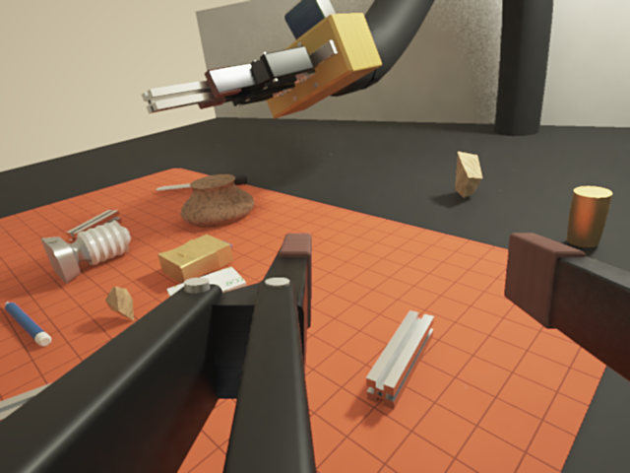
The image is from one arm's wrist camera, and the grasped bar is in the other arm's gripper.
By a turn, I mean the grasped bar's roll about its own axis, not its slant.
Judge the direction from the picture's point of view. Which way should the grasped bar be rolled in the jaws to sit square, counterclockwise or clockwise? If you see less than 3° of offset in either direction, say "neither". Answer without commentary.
Counterclockwise
